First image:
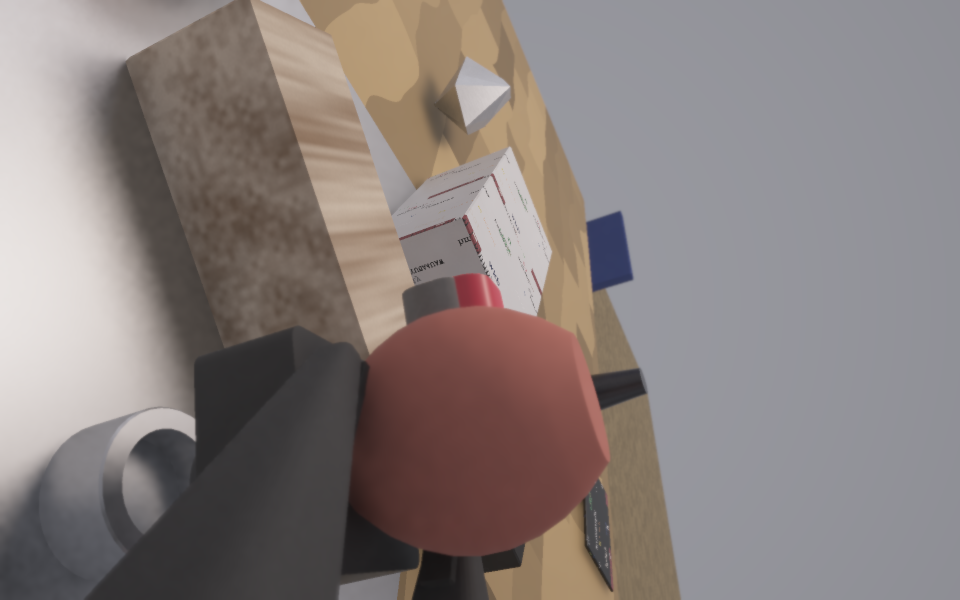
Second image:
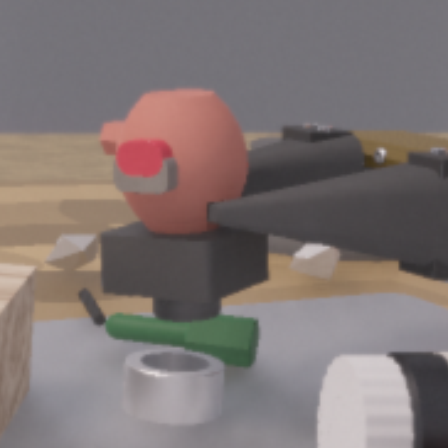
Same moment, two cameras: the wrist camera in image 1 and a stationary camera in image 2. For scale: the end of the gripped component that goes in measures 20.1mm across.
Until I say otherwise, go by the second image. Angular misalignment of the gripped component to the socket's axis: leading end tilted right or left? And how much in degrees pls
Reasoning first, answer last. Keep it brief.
Leading end at [187, 314]
50 mm back along its center line: [181, 146]
If it were straight, that would be at [199, 147]
The difference has a component of 18.7 px left
At about 3.46 px/mm, that's 18.7 / 3.46 = 5.4 mm
Its back end leans asin(5.4 / 50) = 6° that way, so its leading end points right
Answer: right, 6°

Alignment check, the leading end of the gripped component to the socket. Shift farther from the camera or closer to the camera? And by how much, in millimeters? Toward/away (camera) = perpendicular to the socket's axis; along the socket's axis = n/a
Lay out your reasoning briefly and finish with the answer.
The second image: leading end at [187, 314], socket at [175, 362]
The first image: leading end at [227, 490], socket at [170, 484]
Let g be the gap along the axis, d the offset away from the second image's camera, and s the offset to the right in the second image
s ≈ 2.6 mm
In the second image it looks 14.1 mm out along the axis: 0.96 g + 0.27 d = 14.1
In the first image it looks 3.4 mm across the axis (down is positive): 0.96 d + 0.26 s = 3.4
Solving: g = 13.9 mm, d = 2.8 mm
Answer: closer, 2.8 mm

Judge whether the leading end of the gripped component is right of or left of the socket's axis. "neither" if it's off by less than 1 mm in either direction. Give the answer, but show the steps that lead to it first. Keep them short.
Leading end at [187, 314], socket at [175, 362]
Gap along the axis ≈ 13.8 mm
Pushed straight in, it lands at [184, 360]
Its miss has a component of 8.7 px right
Scale that way ≈ 3.39 px/mm
Offset = 8.7 / 3.39 = 2.6 mm
Answer: right

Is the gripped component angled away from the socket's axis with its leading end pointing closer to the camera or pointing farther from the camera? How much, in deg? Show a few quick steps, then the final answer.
If it were straight, the gripped component would be seen about 76° from end-on
It's seen about 77° from end-on
Its back end leans 77 - 76 = 1° farther from the camera, so its leading end points closer to the camera
Answer: closer, 1°
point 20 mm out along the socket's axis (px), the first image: [258, 462]
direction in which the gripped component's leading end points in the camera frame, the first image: [-0.94, 0.28, 0.21]
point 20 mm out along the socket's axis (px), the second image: [179, 296]
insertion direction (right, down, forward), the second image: [-0.08, 0.98, 0.20]
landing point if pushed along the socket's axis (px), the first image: [166, 505]
